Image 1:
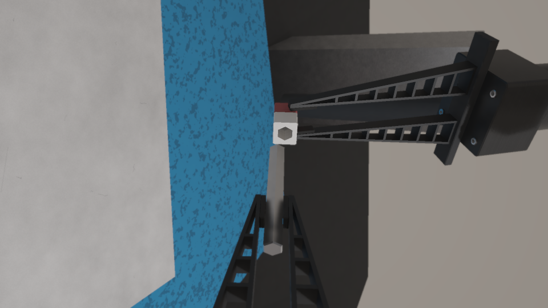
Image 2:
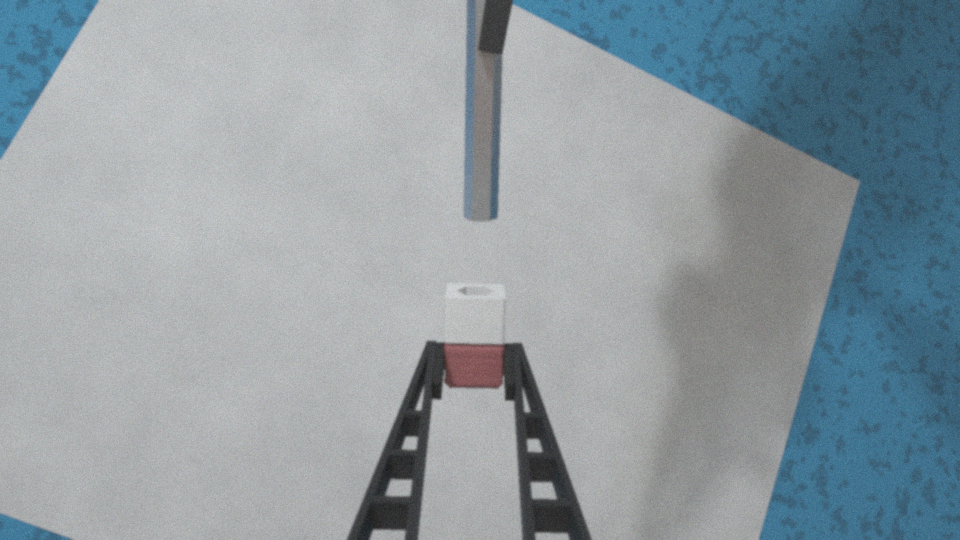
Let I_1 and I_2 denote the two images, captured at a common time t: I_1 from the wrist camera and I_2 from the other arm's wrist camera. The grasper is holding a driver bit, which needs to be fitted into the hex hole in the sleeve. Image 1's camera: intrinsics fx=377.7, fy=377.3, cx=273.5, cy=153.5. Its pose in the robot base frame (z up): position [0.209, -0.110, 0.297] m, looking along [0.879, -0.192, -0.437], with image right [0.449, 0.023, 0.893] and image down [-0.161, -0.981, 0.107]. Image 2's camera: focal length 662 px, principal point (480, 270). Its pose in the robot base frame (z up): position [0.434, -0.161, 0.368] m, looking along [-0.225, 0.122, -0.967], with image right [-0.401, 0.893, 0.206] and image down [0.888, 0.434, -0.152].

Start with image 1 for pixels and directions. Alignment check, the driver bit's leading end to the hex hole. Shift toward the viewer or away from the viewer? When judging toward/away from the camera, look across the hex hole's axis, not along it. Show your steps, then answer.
Image 1: tip at (277, 150), hex hole at (285, 133)
Image 2: tip at (480, 219), hex hole at (475, 290)
Let g be the gap along the axis, d the offset away from image 1's camera, and s the offset to the right in image 1
s ≈ -4.1 mm
In image 1 it looks 8.7 mm out along the axis: 0.55 g + 0.83 d + 0.01 s = 8.7
In image 2 it looks 17.8 mm out along the axis: 0.96 g - 0.01 d - 0.28 s = 17.8
Solving: g = 17.3 mm, d = -1.0 mm
Final answer: away

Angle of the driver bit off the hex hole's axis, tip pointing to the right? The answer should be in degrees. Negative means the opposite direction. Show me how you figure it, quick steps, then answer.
Tip at (277, 150)
50 mm back along its center line: (273, 219)
If it were straight, that would be at (274, 219)
The difference has a component of 1.0 px to the left
At about 2.37 px/mm, that's 1.0 / 2.37 = 0.4 mm
Its rear end leans asin(0.4 / 50) = 0° that way
Final answer: 0

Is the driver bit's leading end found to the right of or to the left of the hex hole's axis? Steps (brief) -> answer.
Tip at (277, 150), hex hole at (285, 133)
Gap along the axis ≈ 17.3 mm
Pushed straight in, it lands at (277, 132)
Its miss has a component of 7.3 px to the left
Scale that way ≈ 1.77 px/mm
Offset = 7.3 / 1.77 = 4.1 mm
Final answer: left
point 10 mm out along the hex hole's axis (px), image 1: (285, 143)
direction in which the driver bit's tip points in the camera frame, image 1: [0.03, -0.60, 0.80]
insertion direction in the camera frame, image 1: [0.03, -0.60, 0.80]
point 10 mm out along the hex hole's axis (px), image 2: (476, 251)
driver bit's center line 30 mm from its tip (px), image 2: (483, 95)
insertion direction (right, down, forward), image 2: [-0.02, 0.97, 0.25]
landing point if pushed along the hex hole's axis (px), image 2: (479, 286)

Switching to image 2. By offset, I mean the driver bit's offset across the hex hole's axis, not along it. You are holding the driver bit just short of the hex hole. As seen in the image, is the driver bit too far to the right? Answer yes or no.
Yes
